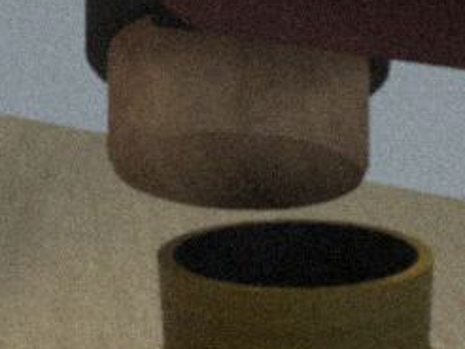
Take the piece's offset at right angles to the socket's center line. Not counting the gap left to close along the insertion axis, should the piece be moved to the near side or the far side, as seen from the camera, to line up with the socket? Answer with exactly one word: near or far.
far
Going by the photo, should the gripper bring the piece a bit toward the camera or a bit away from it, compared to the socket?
A bit away from the camera, 2.6 mm.
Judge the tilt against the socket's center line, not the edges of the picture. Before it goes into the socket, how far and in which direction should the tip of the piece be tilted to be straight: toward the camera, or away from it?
29° away from the camera
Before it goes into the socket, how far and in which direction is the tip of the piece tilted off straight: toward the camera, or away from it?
29° toward the camera
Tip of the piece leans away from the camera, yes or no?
No
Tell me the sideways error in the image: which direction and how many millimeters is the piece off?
Left, 6.5 mm
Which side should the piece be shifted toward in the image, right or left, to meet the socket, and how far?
Right, 6.5 mm
